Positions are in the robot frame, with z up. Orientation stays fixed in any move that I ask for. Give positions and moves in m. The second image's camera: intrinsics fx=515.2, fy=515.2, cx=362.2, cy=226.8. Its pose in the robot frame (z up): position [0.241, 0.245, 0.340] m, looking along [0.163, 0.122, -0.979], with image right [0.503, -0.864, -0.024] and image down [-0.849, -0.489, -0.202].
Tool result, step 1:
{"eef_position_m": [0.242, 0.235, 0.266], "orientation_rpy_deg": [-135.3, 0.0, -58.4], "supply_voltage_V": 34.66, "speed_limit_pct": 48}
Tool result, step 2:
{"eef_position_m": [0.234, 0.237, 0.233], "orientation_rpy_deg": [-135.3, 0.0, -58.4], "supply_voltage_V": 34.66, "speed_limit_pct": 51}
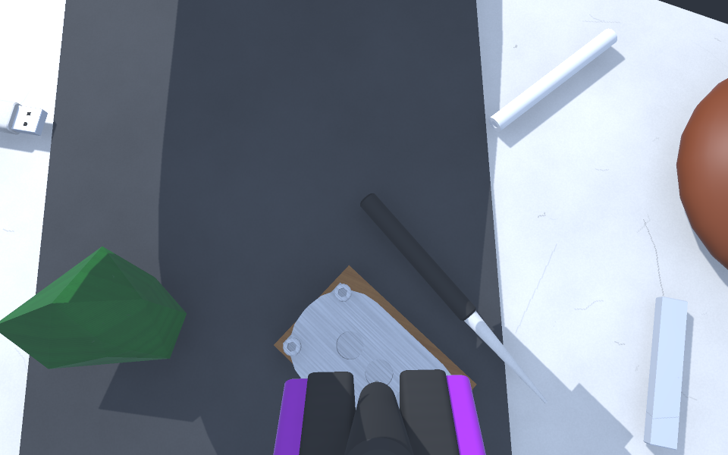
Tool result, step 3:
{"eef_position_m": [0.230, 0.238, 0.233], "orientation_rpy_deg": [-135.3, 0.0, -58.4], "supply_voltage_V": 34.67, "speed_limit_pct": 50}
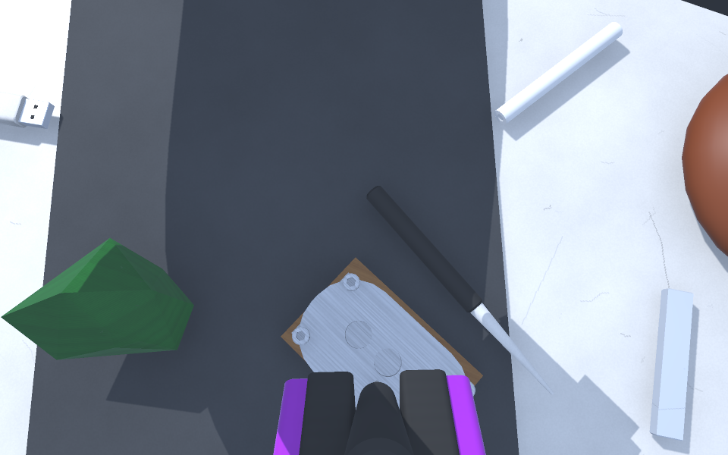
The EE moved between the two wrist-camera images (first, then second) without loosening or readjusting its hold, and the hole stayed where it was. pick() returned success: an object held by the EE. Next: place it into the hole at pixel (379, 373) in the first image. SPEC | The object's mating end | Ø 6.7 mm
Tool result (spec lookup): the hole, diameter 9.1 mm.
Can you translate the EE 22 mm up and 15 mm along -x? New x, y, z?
[0.215, 0.238, 0.255]
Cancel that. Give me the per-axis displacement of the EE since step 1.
[-0.012, 0.003, -0.033]
